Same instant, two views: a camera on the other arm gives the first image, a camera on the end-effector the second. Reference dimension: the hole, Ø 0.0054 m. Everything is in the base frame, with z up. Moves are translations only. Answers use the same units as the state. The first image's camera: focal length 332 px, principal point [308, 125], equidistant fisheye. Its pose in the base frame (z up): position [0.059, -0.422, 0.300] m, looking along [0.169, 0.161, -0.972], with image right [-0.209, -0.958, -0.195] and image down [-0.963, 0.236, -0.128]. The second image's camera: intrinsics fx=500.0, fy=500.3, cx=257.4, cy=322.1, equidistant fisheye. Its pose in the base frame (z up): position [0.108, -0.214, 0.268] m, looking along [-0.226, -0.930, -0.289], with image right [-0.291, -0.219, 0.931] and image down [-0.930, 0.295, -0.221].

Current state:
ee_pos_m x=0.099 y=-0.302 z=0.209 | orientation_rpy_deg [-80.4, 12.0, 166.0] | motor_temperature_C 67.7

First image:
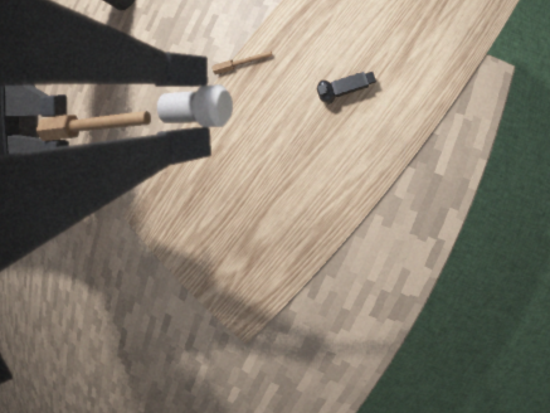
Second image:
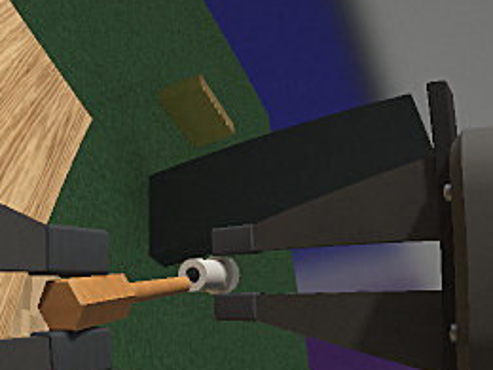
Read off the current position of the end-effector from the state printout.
x=0.099 y=-0.302 z=0.209
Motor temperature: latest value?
67.7 C
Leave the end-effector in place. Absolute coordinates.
x=0.099 y=-0.302 z=0.209
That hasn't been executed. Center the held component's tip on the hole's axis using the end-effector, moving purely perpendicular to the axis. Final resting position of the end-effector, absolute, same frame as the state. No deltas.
x=0.102 y=-0.303 z=0.208
